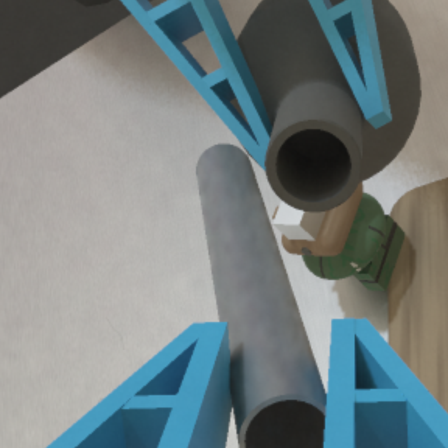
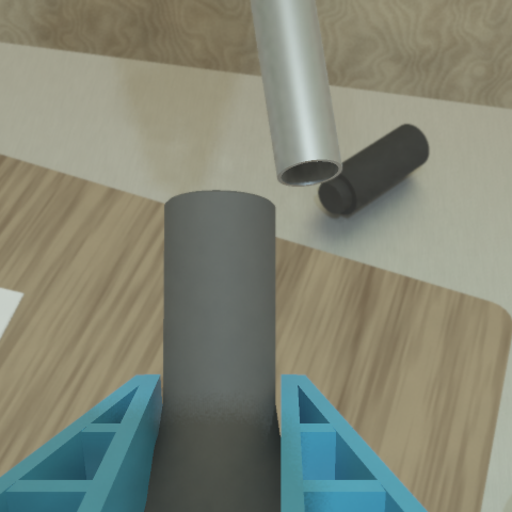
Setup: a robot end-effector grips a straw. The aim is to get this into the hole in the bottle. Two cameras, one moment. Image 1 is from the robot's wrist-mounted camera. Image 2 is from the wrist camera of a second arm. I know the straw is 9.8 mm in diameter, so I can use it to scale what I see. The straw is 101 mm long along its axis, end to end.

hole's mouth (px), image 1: [313, 166]
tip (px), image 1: [224, 171]
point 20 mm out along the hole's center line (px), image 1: [309, 198]
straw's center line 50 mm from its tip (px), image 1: [247, 266]
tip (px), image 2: [309, 173]
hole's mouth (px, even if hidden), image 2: [220, 205]
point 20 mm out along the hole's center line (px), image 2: [220, 80]
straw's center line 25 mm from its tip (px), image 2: [285, 17]
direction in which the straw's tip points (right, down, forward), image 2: [0.14, 0.98, -0.13]
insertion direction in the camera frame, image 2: [0.00, 1.00, -0.05]
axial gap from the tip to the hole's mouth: 2.8 mm
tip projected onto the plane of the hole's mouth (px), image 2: [309, 192]
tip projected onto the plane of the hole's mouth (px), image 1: [225, 166]

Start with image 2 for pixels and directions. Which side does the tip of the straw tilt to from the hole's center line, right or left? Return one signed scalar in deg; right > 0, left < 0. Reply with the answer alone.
8

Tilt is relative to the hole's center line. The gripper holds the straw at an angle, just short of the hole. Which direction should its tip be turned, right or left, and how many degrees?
Left, 8 degrees

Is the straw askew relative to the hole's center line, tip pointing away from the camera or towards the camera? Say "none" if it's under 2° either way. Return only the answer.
towards

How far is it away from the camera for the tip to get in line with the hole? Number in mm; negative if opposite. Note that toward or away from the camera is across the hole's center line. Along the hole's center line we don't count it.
7.4

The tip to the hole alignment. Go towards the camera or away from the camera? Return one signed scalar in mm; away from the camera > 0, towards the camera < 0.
7.4
